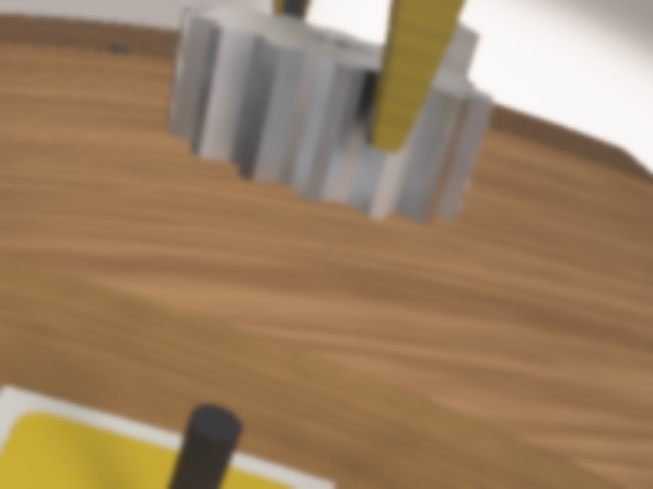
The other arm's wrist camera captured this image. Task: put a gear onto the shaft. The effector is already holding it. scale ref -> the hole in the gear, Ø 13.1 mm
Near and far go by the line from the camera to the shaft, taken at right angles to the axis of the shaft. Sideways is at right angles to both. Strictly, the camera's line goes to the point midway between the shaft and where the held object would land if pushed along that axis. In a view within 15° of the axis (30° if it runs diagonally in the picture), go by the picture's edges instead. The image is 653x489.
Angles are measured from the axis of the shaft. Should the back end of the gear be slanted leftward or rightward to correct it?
It should be slanted rightward.
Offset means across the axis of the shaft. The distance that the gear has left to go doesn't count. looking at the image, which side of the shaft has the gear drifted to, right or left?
right
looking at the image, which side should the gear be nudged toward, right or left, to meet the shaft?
left
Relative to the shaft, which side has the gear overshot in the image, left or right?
Right
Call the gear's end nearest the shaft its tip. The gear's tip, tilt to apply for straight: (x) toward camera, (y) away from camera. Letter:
y
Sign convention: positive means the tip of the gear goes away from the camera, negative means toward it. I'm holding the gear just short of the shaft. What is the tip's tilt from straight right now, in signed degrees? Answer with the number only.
-5
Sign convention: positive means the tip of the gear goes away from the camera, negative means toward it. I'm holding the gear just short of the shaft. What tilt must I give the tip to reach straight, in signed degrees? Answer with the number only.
5
